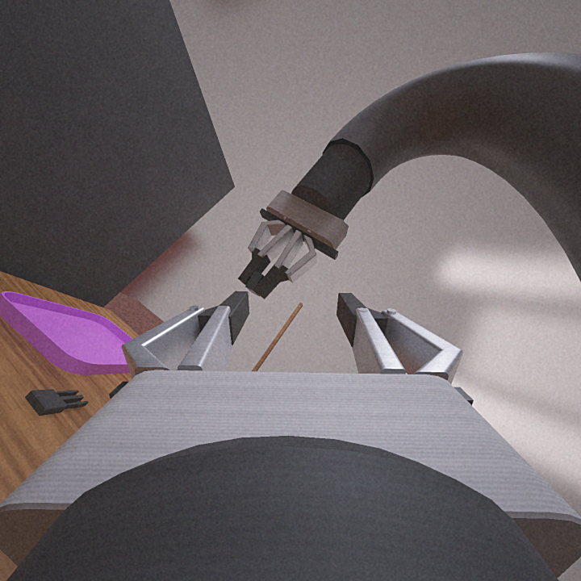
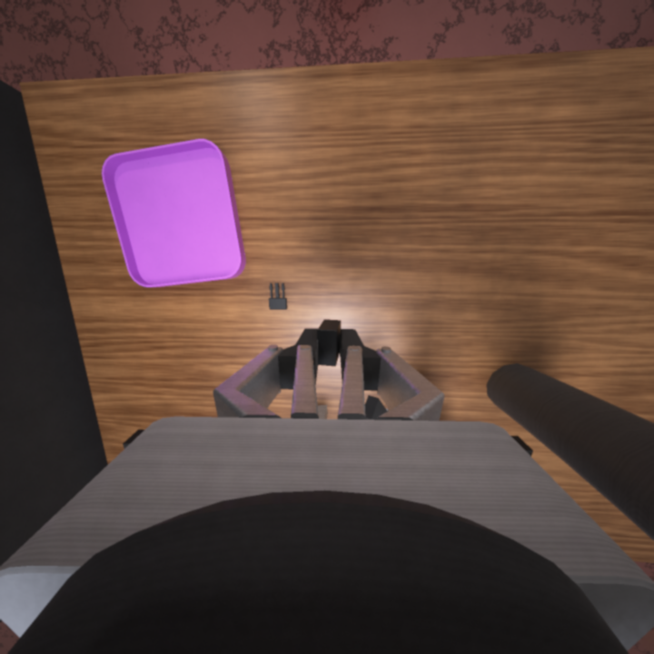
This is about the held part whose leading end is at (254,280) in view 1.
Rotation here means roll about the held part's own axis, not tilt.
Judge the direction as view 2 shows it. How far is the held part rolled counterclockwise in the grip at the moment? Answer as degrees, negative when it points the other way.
-9
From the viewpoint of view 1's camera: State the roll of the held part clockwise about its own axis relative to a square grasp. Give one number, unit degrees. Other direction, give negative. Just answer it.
-9
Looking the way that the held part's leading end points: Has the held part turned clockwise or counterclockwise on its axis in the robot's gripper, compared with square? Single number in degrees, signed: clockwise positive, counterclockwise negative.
9
